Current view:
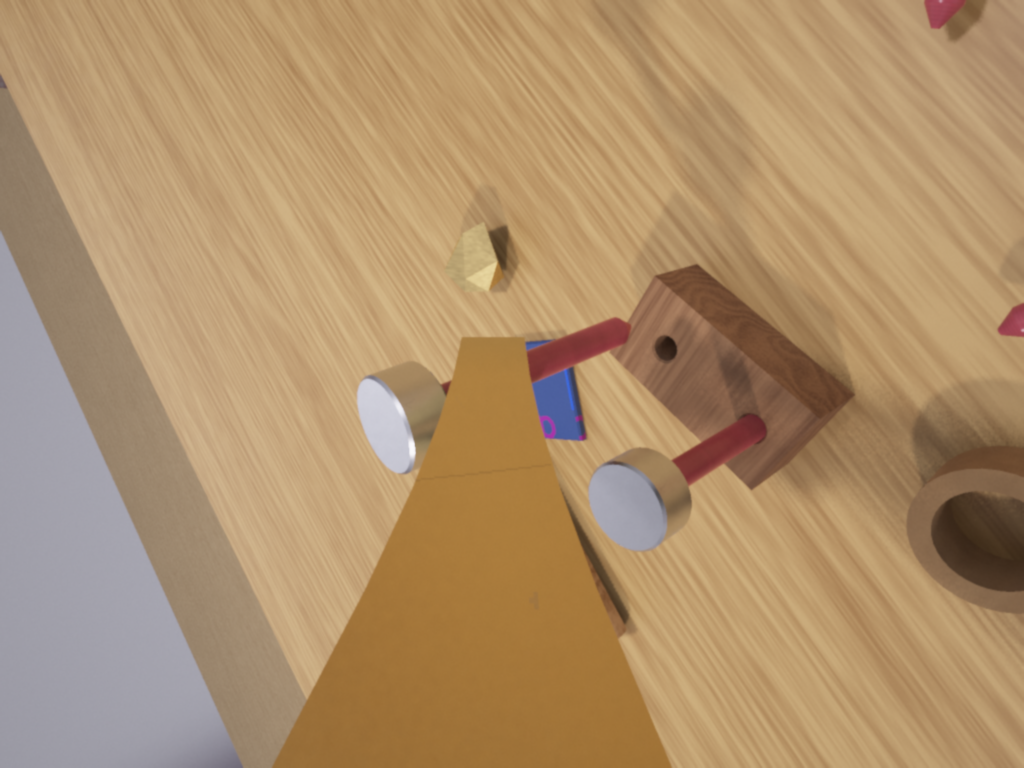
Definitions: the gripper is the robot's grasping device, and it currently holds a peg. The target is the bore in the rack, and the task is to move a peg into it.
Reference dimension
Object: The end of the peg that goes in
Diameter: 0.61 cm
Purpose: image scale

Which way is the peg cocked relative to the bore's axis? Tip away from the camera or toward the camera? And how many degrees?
Toward, 6 degrees
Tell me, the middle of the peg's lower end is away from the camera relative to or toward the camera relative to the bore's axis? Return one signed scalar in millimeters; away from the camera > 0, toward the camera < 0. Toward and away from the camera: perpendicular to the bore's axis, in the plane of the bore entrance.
-8.2
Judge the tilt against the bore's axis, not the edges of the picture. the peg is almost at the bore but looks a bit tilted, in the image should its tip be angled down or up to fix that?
its tip should be angled down.
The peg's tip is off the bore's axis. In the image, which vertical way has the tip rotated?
Up
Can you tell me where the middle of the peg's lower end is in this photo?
(629, 326)
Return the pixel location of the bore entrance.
(664, 348)
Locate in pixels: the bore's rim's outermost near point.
(675, 344)
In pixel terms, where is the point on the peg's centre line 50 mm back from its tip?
(430, 407)
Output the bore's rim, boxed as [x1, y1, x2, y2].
[653, 335, 676, 361]
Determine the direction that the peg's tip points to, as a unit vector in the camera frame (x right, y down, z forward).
[0.77, -0.33, 0.54]
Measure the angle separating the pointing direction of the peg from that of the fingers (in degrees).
51 degrees
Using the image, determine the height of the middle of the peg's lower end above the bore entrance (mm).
19.7 mm
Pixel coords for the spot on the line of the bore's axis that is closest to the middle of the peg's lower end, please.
(613, 369)
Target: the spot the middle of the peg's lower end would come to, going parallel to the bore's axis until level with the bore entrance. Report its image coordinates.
(681, 308)
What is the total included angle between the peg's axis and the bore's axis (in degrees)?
7 degrees
